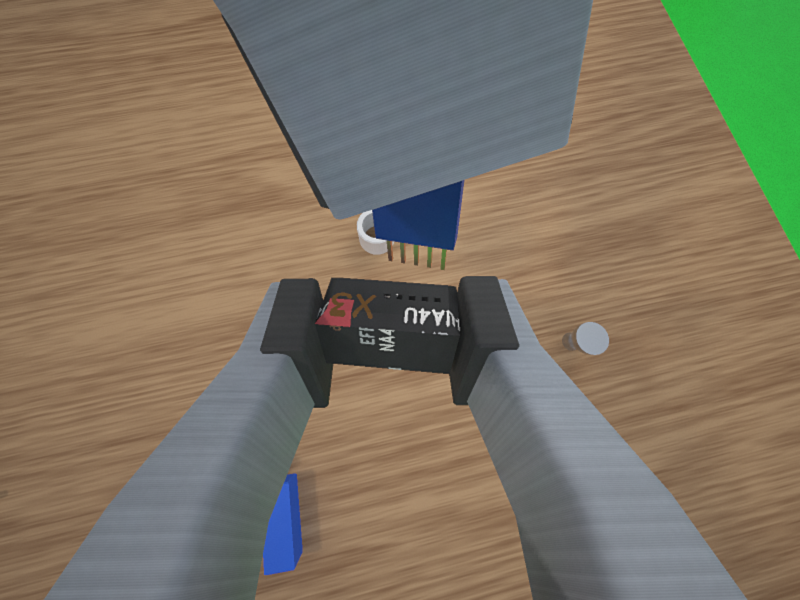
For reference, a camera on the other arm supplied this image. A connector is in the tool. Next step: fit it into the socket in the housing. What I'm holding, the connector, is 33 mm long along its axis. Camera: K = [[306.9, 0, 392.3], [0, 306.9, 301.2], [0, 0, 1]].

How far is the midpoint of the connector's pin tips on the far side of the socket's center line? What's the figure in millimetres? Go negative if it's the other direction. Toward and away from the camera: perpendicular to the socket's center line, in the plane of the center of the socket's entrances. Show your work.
Tip at [416, 264], socket at [412, 297]
Gap along the axis ≈ 6.8 mm
Pushed straight in, it lands at [414, 290]
Its miss has a component of 7.6 px farther from the camera
Scale that way ≈ 3.43 px/mm
Offset = 7.6 / 3.43 = 2.2 mm
=> 2.2

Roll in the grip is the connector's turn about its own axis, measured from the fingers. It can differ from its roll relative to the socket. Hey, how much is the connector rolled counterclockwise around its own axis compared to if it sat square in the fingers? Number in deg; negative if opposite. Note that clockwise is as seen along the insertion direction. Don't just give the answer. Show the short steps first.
Across its tip, its midline runs from [389, 259] to [444, 268]
Square in the fingers, that would run from [387, 267] to [444, 260]
So it's rolled about 23° clockwise
=> -23

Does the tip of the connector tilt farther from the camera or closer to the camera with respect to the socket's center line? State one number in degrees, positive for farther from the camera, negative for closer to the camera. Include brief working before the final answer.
If it were straight, the connector would be seen about 51° from end-on
It's seen about 46° from end-on
Its tail end leans 51 - 46 = 5° closer to the camera, so its tip points farther from the camera
=> 5

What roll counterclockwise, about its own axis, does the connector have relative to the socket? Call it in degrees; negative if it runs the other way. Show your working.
Across its tip, its midline runs from [389, 259] to [444, 268]
Matched to the socket, that would run from [387, 263] to [445, 264]
So it's rolled about 12° clockwise
=> -12
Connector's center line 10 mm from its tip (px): [416, 220]
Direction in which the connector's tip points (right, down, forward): [0.06, 0.62, 0.78]
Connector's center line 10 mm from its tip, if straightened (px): [420, 217]
